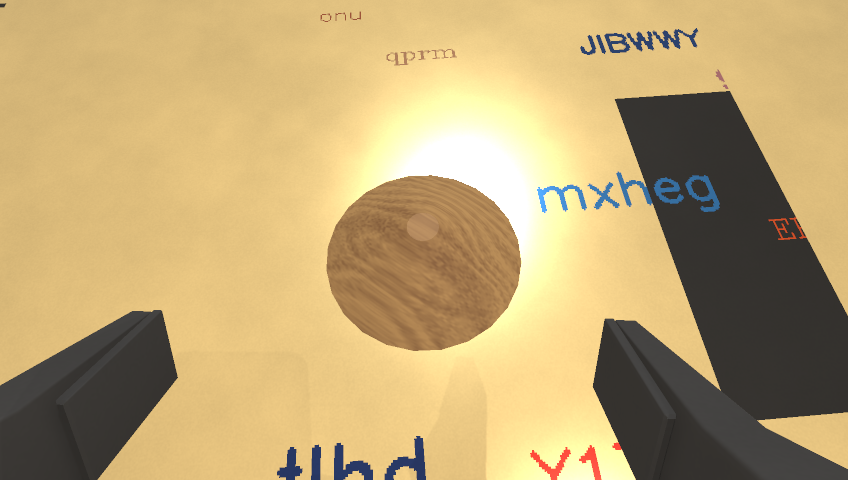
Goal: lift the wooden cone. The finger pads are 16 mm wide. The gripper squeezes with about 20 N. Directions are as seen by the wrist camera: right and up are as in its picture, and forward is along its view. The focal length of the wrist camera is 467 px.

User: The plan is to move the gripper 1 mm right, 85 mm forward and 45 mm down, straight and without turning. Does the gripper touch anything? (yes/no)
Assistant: yes

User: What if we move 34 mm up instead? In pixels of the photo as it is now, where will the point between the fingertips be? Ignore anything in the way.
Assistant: (382, 180)

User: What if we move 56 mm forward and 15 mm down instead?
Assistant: (397, 355)

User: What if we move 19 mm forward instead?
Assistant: (389, 330)

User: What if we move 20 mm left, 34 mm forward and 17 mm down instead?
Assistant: (321, 382)
